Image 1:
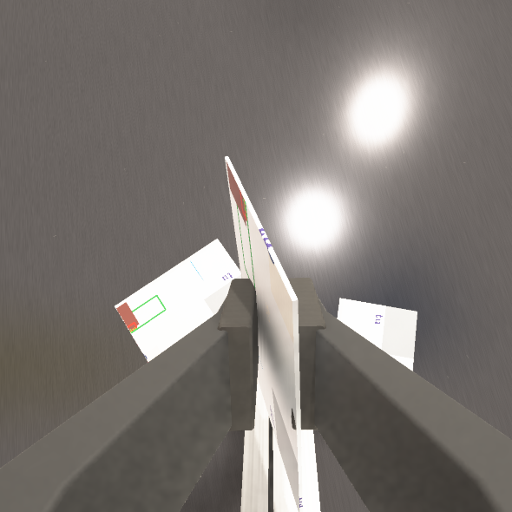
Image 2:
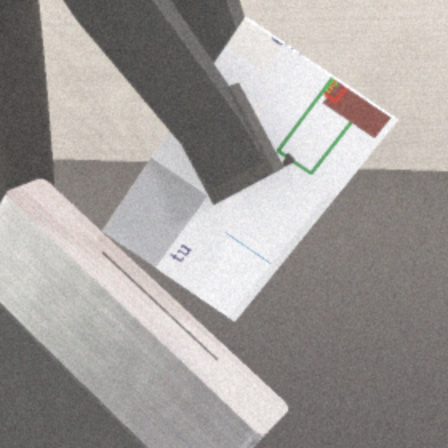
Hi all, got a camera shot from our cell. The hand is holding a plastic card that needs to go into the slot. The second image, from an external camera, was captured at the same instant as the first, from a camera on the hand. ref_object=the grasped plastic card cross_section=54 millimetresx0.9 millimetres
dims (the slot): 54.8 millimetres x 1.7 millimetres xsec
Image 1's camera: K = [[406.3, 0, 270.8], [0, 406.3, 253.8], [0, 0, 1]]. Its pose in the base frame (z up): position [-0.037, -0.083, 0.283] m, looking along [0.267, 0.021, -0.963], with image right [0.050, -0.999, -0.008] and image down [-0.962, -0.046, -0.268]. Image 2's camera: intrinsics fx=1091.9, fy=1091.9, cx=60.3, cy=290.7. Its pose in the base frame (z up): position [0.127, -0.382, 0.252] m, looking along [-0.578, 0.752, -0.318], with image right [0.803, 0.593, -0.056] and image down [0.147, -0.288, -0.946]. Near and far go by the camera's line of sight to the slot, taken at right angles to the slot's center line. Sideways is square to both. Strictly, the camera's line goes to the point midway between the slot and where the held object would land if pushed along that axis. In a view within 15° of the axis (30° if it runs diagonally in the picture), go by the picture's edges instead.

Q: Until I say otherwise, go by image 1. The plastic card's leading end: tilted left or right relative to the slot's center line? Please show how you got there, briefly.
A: Leading end at [274, 429]
50 mm back along its center line: [264, 329]
If it were straight, that would be at [272, 326]
The difference has a component of 8.7 px left
At about 3.89 px/mm, that's 8.7 / 3.89 = 2.2 mm
Its back end leans asin(2.2 / 50) = 3° that way, so its leading end points right
So: right
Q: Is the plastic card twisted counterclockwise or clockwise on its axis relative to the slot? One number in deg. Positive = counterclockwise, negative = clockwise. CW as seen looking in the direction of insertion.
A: +16
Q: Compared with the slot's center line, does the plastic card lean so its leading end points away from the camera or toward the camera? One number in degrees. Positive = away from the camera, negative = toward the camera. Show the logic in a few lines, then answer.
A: If it were straight, the plastic card would be seen about 29° from end-on
It's seen about 28° from end-on
Its back end leans 29 - 28 = 1° toward the camera, so its leading end points away from the camera
So: +1
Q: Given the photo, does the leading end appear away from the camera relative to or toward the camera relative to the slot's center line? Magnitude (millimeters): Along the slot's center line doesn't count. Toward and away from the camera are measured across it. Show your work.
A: Image 1: leading end at [274, 429], slot at [270, 438]
Image 2: leading end at [168, 276], slot at [159, 305]
Let g be the gap along the axis, d the offset away from image 1's camera, and s the offset to the right in image 1
s ≈ 1.3 mm
In image 1 it looks 2.7 mm out along the axis: 0.47 g + 0.88 d - 0.01 s = 2.7
In image 2 it looks 9.7 mm out along the axis: 0.84 g - 0.1 d - 0.53 s = 9.7
Solving: g = 12.0 mm, d = -3.3 mm
So: toward, 3.3 mm
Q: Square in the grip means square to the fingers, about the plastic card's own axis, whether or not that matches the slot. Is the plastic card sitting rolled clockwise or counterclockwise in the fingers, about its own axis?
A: counterclockwise
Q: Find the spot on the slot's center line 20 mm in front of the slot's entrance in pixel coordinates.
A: [269, 406]
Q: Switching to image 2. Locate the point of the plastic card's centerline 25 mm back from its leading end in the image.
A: [208, 221]
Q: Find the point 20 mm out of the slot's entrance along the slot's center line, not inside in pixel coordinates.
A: [189, 264]
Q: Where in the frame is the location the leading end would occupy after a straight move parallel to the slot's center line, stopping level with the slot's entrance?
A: [150, 299]
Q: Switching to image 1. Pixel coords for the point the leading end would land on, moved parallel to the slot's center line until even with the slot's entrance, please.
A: [274, 447]
